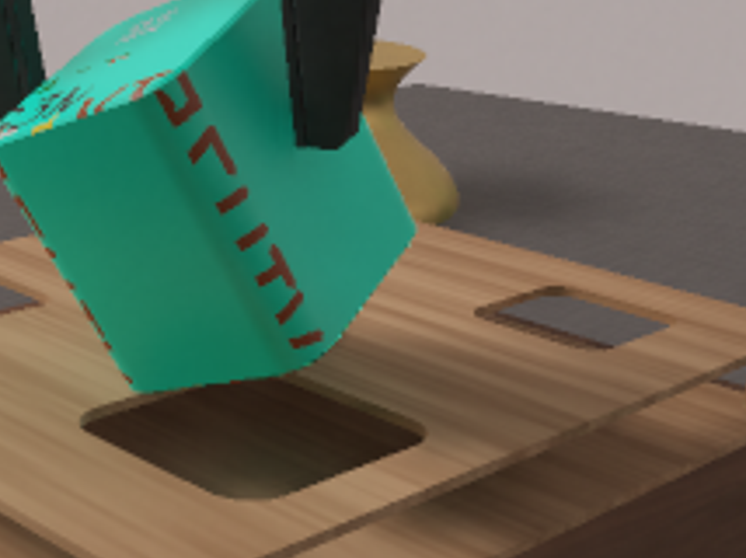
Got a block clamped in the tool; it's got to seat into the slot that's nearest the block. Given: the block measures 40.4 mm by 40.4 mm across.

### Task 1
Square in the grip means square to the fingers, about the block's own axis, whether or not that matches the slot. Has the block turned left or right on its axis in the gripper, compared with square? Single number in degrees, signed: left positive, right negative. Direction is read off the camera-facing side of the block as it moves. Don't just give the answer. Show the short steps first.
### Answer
Across its bottom, its midline runs from (182, 325) to (373, 292)
Square in the fingers, that would run from (180, 328) to (376, 288)
So it's rolled about 3° left
=> 3
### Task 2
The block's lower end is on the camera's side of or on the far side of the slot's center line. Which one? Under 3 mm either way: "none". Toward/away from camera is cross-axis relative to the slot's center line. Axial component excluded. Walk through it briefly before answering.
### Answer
Bottom at (272, 309), slot at (252, 425)
Gap along the axis ≈ 12.3 mm
Pushed straight in, it lands at (269, 382)
Its miss has a component of 43.6 px away from the camera
Scale that way ≈ 2.38 px/mm
Offset = 43.6 / 2.38 = 18.3 mm
=> far side
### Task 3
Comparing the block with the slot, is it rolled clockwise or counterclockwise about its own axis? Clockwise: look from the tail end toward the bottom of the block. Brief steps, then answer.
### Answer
Across its bottom, its midline runs from (182, 325) to (373, 292)
Matched to the slot, that would run from (197, 309) to (358, 309)
So it's rolled about 13° counterclockwise
=> counterclockwise
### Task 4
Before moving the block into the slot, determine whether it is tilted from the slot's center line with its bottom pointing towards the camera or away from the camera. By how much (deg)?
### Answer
7° away
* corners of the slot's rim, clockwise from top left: (58, 418), (256, 358), (449, 432), (246, 511)
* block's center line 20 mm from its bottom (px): (214, 202)
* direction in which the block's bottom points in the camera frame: [0.48, 0.76, 0.45]
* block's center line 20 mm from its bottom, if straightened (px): (277, 183)
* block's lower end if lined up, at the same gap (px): (254, 348)
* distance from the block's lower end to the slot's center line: 18.5 mm
